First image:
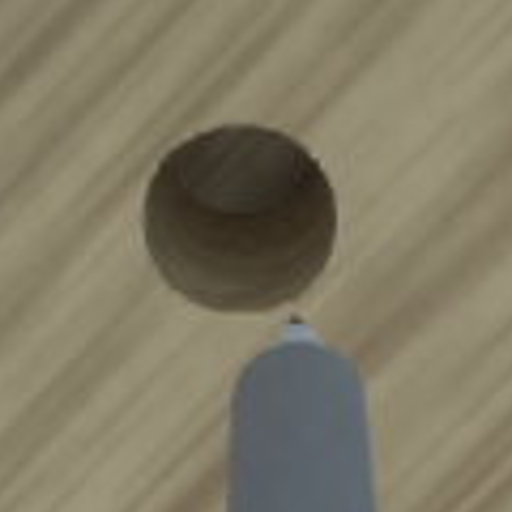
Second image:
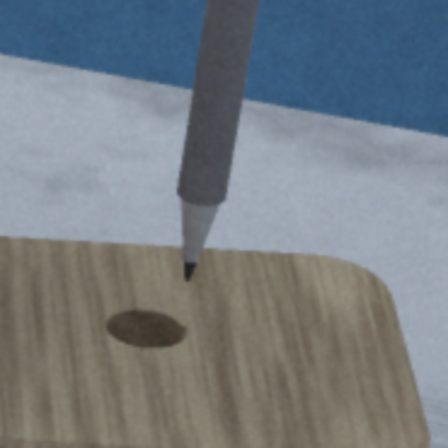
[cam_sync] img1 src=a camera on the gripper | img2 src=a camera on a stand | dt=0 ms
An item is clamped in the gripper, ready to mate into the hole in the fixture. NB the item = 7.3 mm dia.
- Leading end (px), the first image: (295, 322)
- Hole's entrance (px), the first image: (239, 221)
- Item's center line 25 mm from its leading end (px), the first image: (300, 471)
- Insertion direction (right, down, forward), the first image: [0.01, -0.24, 0.97]
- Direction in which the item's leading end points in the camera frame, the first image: [0.00, -0.28, 0.96]
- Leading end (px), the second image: (187, 280)
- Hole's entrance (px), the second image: (145, 328)
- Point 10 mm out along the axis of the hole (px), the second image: (152, 270)
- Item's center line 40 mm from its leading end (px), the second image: (226, 43)
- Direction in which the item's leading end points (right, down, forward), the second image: [-0.05, 0.87, 0.50]
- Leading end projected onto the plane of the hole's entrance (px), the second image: (180, 332)
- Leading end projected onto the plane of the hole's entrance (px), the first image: (294, 284)
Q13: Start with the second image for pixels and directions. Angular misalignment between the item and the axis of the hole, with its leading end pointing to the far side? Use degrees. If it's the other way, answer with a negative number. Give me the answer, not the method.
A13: 1
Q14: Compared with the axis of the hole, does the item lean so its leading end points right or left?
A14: Left
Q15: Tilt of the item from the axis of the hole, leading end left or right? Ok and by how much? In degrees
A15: Left, 2°
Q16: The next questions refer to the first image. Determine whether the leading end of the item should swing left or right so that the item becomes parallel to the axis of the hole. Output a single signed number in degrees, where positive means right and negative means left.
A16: 0
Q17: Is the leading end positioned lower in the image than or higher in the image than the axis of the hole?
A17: Lower
